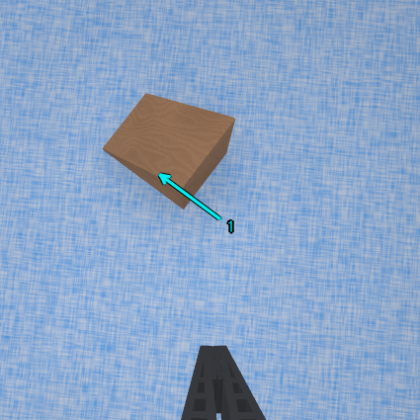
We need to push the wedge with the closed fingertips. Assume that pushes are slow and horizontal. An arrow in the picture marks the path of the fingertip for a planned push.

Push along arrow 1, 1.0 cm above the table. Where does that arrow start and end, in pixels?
From (219, 218) to (160, 175)

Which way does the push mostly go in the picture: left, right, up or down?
left

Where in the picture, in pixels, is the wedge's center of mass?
(175, 150)

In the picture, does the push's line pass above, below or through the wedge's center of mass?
Below it

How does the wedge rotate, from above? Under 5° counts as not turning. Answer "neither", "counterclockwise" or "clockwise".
clockwise
